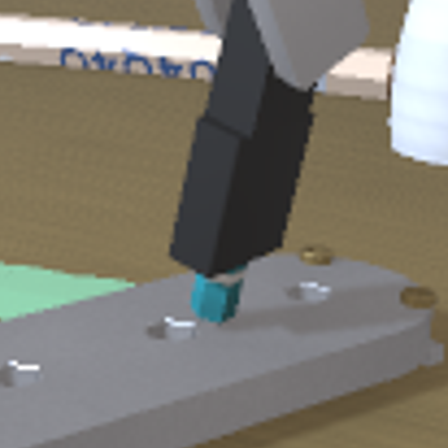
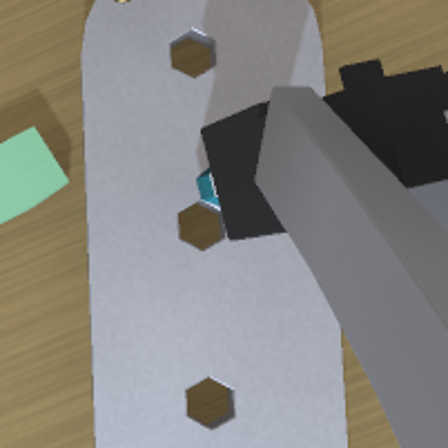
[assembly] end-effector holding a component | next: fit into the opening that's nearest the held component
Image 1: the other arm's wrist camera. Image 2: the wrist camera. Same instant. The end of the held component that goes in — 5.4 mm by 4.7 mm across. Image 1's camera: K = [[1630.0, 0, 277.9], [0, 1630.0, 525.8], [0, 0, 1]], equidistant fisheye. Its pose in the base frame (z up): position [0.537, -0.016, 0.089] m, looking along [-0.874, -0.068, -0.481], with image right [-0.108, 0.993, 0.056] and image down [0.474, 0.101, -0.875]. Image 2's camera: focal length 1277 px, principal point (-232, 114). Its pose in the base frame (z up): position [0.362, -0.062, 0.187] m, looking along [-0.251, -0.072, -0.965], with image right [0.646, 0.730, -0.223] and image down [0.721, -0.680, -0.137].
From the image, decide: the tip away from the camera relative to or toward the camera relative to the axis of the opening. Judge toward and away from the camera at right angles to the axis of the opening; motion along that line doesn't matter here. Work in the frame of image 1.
away
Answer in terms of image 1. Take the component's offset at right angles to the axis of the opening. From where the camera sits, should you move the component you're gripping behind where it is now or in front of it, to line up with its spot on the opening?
In front
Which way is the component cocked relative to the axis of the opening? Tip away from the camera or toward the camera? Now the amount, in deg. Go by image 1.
9° away
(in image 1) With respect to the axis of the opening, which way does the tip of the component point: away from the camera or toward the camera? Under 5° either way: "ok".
away
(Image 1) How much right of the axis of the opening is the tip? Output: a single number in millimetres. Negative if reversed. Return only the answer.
4.7
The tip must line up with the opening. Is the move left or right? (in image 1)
left
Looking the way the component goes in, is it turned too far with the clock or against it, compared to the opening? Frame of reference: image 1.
Against it
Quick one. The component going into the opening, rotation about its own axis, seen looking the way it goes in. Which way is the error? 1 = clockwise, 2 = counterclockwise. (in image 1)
2
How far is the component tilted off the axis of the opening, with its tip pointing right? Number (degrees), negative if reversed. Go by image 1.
-9
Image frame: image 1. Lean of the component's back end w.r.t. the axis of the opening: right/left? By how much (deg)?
9° right
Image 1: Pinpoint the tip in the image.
(212, 311)
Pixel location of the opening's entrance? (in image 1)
(170, 330)
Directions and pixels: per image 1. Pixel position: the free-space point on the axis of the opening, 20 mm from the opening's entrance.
(176, 162)
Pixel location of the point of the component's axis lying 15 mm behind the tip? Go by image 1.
(238, 196)
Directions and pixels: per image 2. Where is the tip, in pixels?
(216, 185)
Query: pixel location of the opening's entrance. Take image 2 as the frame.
(201, 224)
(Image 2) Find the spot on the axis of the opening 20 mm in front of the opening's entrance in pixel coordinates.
(220, 214)
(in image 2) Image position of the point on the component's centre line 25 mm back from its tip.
(299, 161)
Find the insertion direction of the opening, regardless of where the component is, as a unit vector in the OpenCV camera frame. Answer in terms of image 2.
[0.22, 0.14, 0.97]
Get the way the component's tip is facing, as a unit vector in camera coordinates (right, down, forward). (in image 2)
[0.00, 0.15, 0.99]
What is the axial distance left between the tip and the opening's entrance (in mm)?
1.9
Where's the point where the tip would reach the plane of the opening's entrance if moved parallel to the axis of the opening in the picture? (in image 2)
(214, 187)
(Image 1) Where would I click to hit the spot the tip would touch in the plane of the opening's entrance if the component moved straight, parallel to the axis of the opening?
(211, 326)
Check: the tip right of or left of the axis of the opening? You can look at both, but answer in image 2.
right
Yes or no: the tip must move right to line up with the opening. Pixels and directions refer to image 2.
no
